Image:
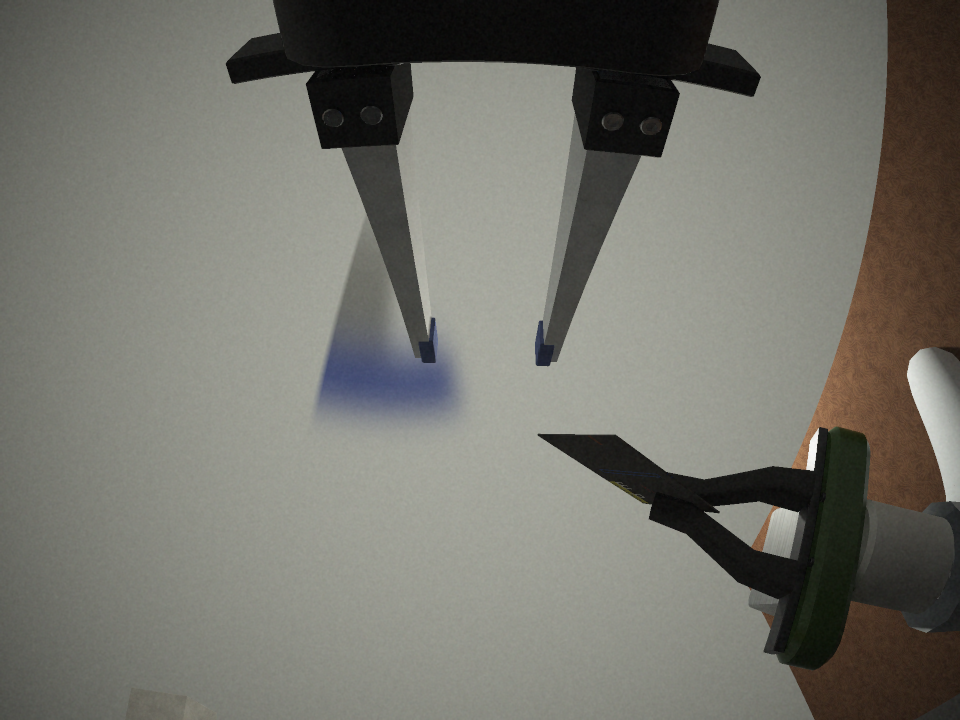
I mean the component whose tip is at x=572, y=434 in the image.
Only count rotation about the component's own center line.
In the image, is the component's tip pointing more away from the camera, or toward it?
Toward
